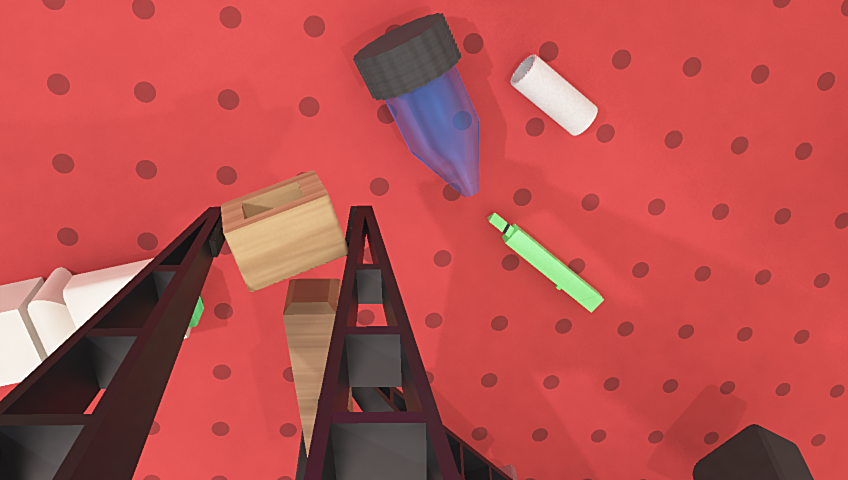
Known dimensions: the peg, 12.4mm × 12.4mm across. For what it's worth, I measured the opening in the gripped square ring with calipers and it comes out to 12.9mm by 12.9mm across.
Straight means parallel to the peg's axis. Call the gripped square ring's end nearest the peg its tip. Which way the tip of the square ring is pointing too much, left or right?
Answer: It points too much to the right.
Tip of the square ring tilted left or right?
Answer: Right
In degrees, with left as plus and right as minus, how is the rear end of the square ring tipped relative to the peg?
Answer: +12.6°
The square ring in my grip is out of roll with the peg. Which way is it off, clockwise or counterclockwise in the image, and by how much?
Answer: Counterclockwise, by 17.8°.
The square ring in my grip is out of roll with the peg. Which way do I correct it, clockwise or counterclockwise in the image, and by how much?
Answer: Clockwise, by 17.8°.
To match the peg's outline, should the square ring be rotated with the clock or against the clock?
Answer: with
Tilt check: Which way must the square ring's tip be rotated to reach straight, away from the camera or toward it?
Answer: The tip must be rotated 17.6° away from the camera.
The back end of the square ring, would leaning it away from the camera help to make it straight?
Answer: No
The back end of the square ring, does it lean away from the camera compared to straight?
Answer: Yes
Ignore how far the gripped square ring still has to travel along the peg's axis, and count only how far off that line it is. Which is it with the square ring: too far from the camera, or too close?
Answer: Too close to the camera, 5.9 mm.
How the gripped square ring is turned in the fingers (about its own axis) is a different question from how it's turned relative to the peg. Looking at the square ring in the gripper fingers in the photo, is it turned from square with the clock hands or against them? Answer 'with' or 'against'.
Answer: against
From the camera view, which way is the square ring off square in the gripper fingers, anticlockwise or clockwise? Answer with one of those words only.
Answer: anticlockwise
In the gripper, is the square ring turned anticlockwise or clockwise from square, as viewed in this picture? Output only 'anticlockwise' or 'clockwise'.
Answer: anticlockwise
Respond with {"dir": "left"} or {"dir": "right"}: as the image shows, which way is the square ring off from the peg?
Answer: {"dir": "left"}
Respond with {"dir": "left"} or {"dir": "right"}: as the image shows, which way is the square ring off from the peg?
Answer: {"dir": "left"}
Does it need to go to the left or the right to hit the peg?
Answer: right
